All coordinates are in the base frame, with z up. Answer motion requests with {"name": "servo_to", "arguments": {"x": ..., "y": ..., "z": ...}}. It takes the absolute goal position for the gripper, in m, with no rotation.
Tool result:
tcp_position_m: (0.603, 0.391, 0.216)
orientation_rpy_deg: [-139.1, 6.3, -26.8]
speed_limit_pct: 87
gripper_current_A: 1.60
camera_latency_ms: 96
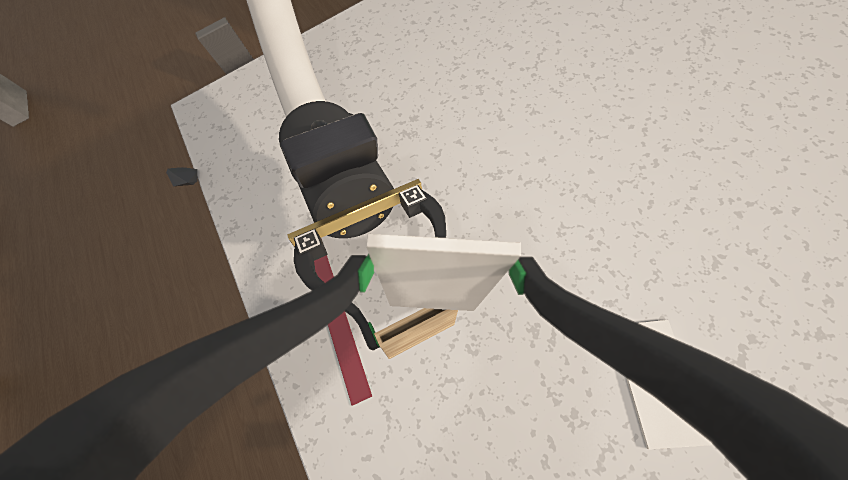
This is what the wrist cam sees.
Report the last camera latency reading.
96 ms

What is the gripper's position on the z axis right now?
0.216
